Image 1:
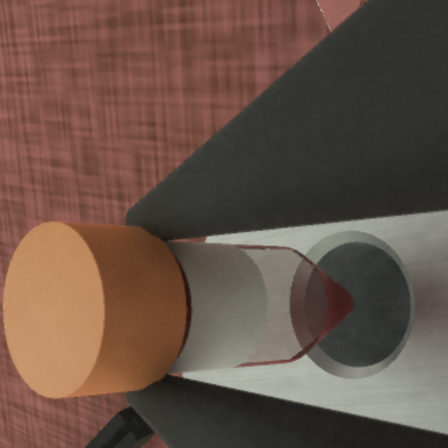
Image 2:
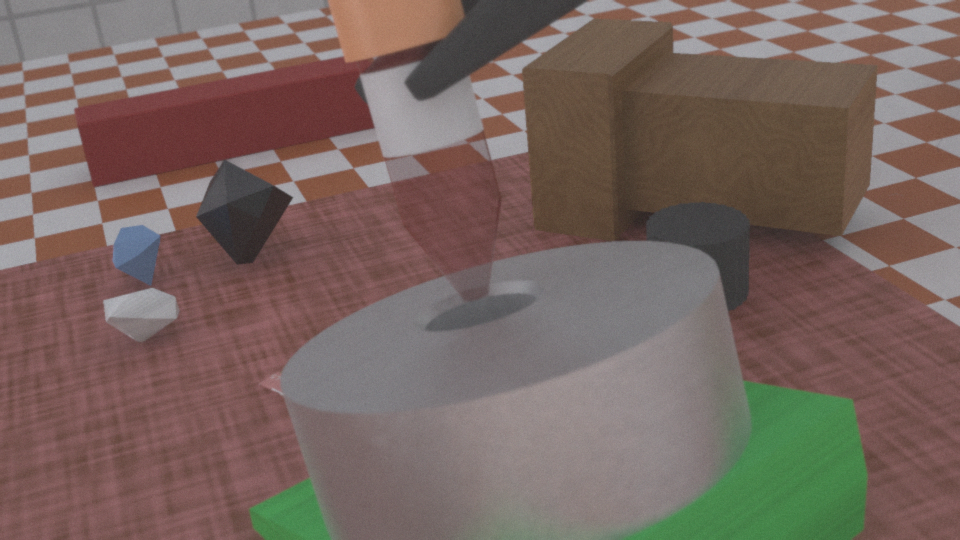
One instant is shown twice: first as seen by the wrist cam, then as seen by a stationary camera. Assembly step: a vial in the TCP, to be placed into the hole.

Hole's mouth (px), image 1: (348, 304)
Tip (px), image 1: (342, 303)
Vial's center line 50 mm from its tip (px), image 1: (125, 308)
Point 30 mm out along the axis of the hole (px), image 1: (231, 307)
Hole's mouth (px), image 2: (478, 304)
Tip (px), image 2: (475, 296)
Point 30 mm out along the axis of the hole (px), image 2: (437, 155)
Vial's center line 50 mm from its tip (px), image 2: (405, 41)
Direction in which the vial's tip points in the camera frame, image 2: [0.25, 0.94, 0.24]
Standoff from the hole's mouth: 1.7 mm
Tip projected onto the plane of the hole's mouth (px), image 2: (478, 304)
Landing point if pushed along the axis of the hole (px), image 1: (348, 303)
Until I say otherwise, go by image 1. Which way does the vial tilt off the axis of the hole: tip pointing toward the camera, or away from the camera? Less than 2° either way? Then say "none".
none
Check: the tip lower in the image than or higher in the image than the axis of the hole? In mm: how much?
Higher, 0.3 mm
